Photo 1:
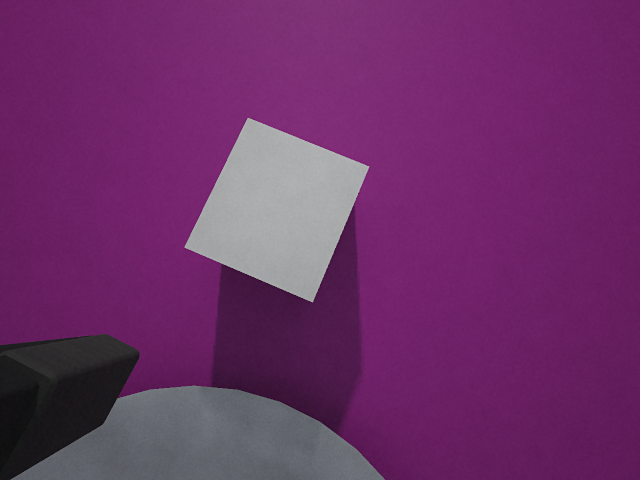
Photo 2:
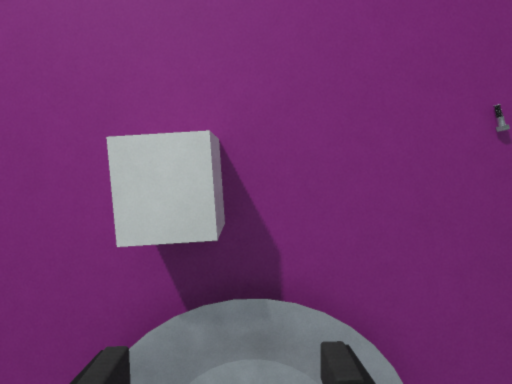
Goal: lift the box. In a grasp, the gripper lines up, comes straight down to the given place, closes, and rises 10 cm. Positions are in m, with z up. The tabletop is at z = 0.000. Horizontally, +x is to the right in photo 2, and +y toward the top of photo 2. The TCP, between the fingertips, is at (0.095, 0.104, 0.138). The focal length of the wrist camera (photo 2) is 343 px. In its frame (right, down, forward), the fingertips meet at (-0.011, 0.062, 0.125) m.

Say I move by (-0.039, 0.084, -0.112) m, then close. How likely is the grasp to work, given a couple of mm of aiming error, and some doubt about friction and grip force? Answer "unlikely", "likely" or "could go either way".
could go either way

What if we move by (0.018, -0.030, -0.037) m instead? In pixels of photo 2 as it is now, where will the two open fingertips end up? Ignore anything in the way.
(196, 381) and (341, 377)

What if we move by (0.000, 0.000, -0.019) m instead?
(146, 339) and (311, 335)

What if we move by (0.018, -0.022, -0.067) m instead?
(204, 332) and (326, 329)

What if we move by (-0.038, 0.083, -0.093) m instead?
(117, 147) and (230, 145)
